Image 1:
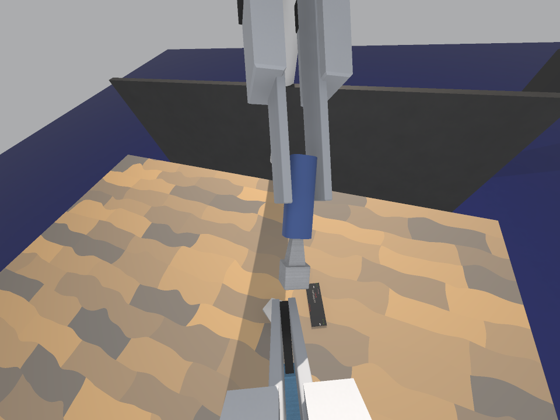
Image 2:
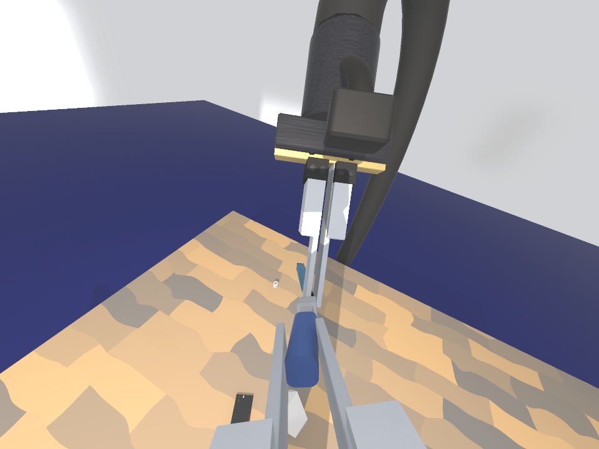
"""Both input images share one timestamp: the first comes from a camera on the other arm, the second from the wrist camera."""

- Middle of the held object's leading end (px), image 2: x=307, y=305
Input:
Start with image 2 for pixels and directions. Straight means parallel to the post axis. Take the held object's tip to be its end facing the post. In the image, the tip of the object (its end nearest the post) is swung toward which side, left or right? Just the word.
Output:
right
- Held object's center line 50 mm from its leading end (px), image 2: x=304, y=342
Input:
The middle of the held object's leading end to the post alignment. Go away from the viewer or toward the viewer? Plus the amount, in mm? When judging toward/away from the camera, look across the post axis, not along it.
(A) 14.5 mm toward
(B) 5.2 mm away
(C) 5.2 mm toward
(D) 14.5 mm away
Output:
B
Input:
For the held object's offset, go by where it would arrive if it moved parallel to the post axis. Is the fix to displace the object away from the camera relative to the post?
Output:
Yes
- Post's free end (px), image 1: x=284, y=303
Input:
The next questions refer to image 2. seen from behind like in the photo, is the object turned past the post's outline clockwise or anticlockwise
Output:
anticlockwise
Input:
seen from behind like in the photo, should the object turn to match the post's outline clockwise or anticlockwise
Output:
clockwise
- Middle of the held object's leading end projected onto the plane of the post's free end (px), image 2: x=306, y=299
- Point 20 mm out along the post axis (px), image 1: x=281, y=270
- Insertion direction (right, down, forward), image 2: [-0.07, -0.01, 1.00]
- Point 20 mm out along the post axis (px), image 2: x=316, y=313
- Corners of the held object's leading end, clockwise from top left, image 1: x=278, y=279, x=300, y=278, x=309, y=289, x=284, y=290
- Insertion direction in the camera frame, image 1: [0.08, 0.99, 0.08]
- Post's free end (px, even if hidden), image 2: x=312, y=303
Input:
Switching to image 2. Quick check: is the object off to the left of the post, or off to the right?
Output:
It's off to the left.
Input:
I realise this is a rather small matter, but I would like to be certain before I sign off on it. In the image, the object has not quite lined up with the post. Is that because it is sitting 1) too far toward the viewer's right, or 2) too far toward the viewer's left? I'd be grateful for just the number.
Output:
2
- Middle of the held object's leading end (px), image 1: x=293, y=284
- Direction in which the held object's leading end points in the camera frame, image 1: [-0.07, 1.00, 0.04]
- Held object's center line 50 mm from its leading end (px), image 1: x=299, y=196
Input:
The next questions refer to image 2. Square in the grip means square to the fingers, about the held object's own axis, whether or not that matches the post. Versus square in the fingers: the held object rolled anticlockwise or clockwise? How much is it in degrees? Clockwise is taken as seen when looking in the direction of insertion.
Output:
0°
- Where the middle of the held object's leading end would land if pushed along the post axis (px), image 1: x=294, y=305
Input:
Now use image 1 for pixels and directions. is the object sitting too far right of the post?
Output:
yes
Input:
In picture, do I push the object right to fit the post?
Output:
No
